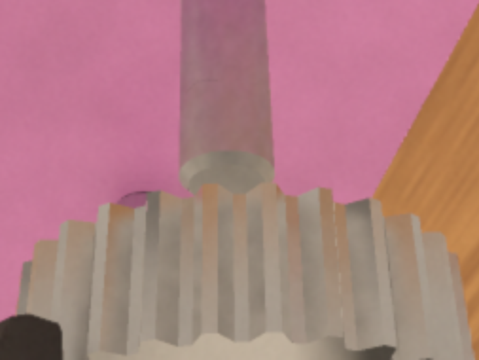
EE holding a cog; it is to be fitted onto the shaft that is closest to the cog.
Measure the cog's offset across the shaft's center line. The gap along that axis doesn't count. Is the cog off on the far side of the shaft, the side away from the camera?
Yes

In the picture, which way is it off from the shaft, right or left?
right

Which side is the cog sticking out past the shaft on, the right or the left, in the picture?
right

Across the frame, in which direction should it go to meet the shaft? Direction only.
left

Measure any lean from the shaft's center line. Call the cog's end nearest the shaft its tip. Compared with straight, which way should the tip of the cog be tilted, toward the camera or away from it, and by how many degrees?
Away from the camera, 1.9°

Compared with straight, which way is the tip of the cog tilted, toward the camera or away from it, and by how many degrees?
Toward the camera, 1.9°
